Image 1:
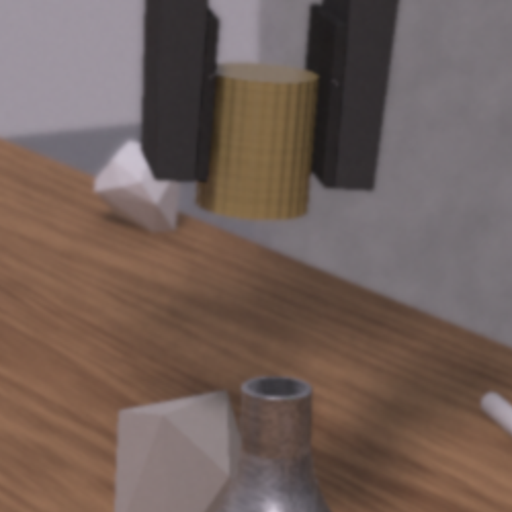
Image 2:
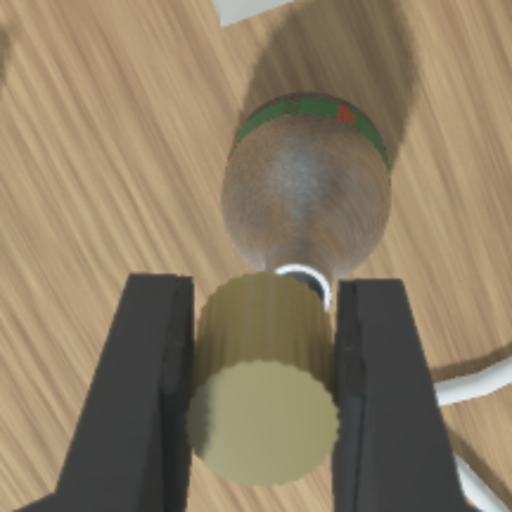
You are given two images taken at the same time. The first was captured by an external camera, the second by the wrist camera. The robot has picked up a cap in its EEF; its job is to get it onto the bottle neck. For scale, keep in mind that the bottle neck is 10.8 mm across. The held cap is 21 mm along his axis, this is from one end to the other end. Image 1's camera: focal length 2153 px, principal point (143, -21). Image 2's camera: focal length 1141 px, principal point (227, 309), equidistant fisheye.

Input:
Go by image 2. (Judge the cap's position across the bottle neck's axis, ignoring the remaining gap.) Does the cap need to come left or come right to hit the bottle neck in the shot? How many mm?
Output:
Right, 4 mm

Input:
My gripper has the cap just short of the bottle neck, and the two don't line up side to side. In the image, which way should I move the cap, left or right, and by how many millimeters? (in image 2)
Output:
Right, 4 mm

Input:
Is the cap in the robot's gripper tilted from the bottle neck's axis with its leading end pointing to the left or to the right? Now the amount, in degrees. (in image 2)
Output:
Left, 3°

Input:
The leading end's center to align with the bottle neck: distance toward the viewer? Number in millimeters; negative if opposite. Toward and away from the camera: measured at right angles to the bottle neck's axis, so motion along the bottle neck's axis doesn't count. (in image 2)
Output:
-8

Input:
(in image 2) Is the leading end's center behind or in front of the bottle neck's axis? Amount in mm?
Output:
In front, 8 mm
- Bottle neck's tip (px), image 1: (277, 386)
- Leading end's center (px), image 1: (251, 206)
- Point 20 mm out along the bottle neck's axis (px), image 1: (279, 259)
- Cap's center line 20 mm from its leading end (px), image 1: (261, 79)
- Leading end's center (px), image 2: (264, 331)
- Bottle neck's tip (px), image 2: (296, 296)
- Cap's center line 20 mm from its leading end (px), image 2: (262, 420)
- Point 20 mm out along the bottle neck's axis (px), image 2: (289, 366)
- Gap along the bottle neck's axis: 26 mm
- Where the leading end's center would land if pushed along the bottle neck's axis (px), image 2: (277, 243)
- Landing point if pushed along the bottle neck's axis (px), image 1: (248, 369)
